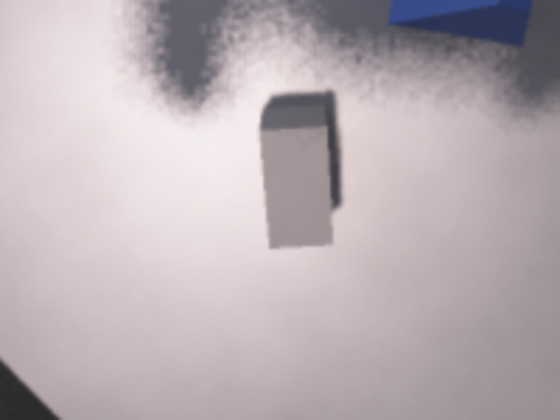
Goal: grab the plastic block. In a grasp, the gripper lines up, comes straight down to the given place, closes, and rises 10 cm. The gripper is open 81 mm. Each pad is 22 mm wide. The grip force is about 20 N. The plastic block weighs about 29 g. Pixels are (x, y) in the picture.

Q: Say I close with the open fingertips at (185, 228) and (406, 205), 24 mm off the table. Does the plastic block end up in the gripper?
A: Yes.
